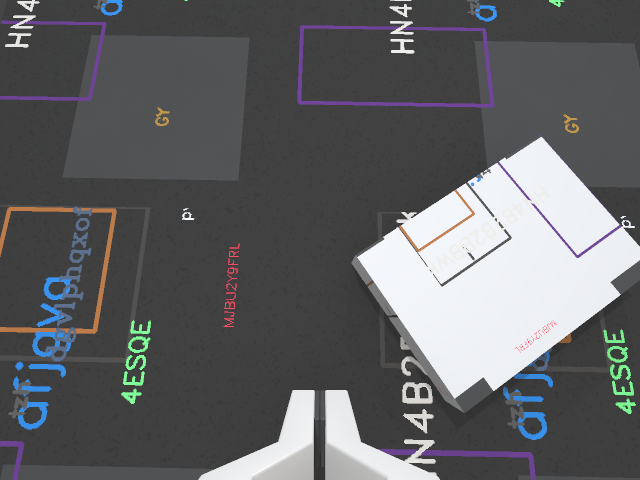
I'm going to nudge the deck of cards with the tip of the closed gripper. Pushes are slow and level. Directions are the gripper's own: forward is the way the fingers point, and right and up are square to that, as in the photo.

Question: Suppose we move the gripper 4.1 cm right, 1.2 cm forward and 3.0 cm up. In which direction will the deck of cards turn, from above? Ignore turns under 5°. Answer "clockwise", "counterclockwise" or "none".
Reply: none
